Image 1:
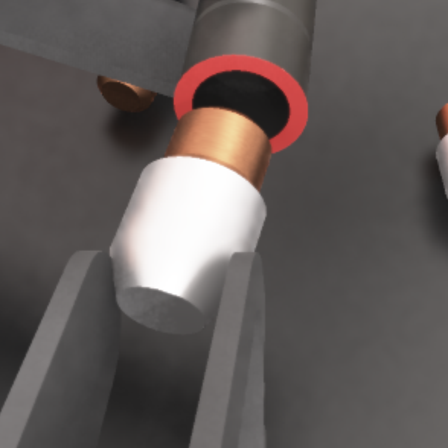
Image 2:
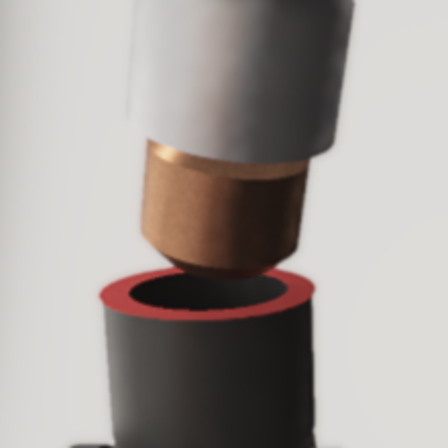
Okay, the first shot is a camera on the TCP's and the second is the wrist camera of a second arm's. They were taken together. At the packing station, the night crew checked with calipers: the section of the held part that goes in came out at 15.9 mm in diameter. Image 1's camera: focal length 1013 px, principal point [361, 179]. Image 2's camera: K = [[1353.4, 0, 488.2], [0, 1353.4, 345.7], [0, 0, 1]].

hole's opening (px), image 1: [241, 108]
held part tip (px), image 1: [228, 129]
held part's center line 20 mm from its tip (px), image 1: [191, 229]
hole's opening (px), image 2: [209, 290]
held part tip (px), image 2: [218, 256]
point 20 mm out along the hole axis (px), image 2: [200, 93]
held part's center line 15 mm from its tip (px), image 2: [233, 114]
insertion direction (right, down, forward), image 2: [-0.02, 0.95, 0.30]
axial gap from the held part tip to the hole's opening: 4 mm
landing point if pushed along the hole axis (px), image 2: [219, 294]
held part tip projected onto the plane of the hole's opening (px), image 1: [231, 113]
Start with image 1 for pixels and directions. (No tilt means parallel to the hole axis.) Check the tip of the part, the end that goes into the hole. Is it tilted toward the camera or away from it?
Toward the camera
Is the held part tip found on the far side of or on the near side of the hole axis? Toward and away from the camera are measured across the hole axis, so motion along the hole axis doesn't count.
far side
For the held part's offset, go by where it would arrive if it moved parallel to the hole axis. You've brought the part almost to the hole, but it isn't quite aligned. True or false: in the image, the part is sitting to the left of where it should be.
True
